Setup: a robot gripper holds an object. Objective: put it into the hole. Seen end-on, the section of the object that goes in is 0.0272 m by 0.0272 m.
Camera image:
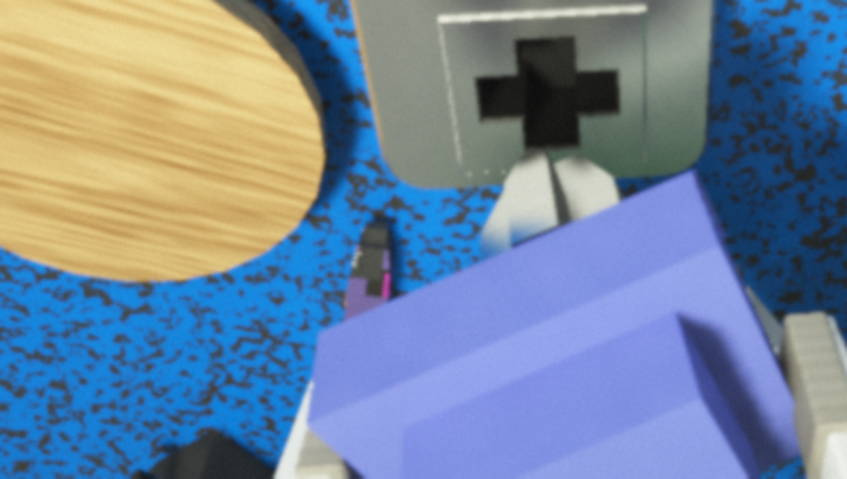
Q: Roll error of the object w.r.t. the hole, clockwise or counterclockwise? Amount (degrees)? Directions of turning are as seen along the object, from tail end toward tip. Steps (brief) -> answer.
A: Across its tip, its midline runs from (512, 191) to (582, 161)
Matched to the hole, that would run from (509, 182) to (585, 170)
So it's rolled about 20° counterclockwise
Answer: counterclockwise, 20°

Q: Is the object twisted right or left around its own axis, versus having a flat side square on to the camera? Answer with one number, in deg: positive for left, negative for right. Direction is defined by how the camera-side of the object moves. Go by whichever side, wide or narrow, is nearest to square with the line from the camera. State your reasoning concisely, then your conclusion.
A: Across its tip, its midline runs from (512, 191) to (582, 161)
Square to the camera, that would run from (509, 184) to (585, 169)
So it's rolled about 16° left
Answer: 16

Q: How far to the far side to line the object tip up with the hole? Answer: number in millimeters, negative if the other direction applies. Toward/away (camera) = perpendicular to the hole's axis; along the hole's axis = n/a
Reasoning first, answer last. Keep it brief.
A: Tip at (547, 176), hole at (548, 96)
Gap along the axis ≈ 20.2 mm
Pushed straight in, it lands at (548, 112)
Its miss has a component of 15.8 px to the far side
Scale that way ≈ 3.52 px/mm
Offset = 15.8 / 3.52 = 4.5 mm
Answer: -4.5

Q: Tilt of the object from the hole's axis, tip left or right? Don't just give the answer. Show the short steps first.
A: Tip at (547, 176)
50 mm back along its center line: (587, 414)
If it were straight, that would be at (544, 419)
The difference has a component of 42.2 px right
At about 6.72 px/mm, that's 42.2 / 6.72 = 6.3 mm
Its tail end leans asin(6.3 / 50) = 7° that way, so its tip points left
Answer: left

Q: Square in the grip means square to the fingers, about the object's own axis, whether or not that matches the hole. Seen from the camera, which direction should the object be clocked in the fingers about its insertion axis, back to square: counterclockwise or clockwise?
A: clockwise

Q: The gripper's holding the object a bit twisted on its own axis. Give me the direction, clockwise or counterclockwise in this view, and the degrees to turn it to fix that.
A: Clockwise, 20°

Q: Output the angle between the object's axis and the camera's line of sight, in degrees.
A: 44°

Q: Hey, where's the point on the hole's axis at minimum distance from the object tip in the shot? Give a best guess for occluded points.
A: (548, 160)
